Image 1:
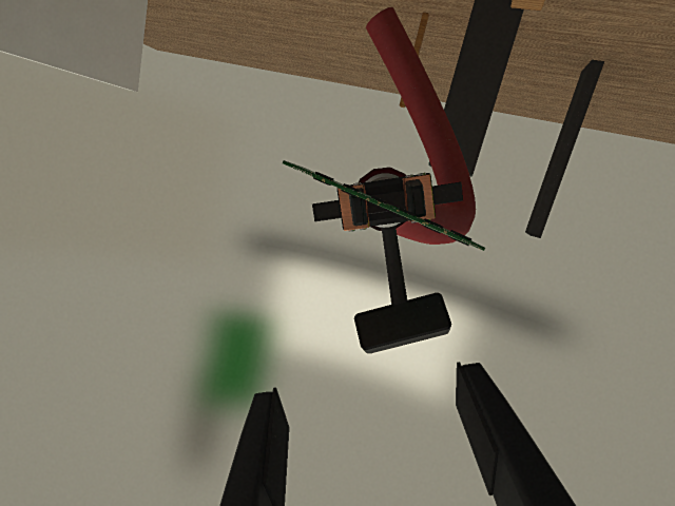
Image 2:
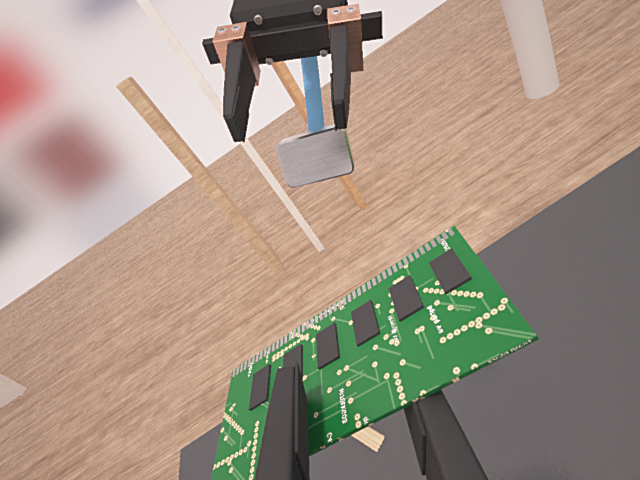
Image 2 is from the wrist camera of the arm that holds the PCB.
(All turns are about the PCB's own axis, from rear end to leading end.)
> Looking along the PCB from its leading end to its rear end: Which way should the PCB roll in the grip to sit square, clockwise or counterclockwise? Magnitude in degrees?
counterclockwise, 32°
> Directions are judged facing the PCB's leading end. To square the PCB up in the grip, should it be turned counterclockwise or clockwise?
counterclockwise
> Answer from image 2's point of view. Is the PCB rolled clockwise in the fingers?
no
